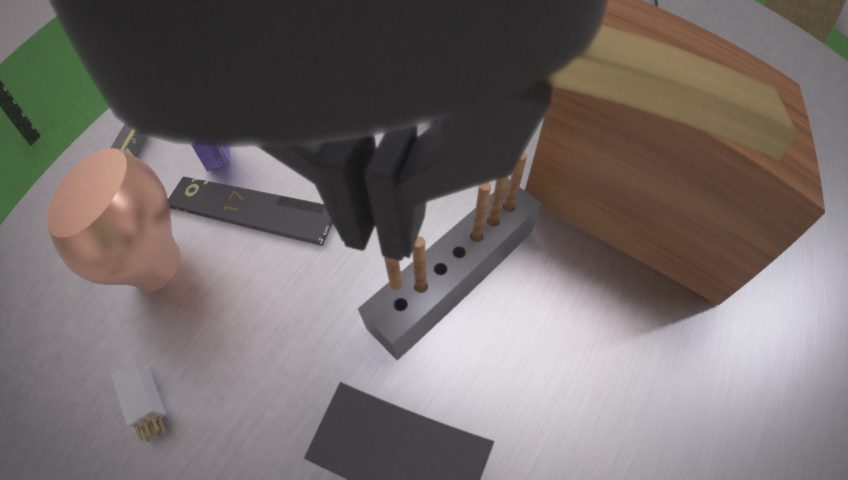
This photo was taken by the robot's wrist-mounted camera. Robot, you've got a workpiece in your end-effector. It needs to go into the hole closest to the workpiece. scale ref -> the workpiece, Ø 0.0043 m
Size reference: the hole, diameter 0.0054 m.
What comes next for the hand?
It's lined up and straight, so slide it straight in.
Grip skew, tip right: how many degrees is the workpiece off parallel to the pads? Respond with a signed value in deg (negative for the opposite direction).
0
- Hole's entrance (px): (400,304)
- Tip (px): (396,284)
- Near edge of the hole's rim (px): (401,311)
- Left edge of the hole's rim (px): (393,305)
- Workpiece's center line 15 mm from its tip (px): (392,262)
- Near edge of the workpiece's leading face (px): (397,290)
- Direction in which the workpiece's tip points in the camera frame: [0.02, 0.53, 0.85]
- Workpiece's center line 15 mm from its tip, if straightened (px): (392,262)
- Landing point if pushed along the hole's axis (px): (400,305)
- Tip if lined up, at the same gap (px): (396,283)
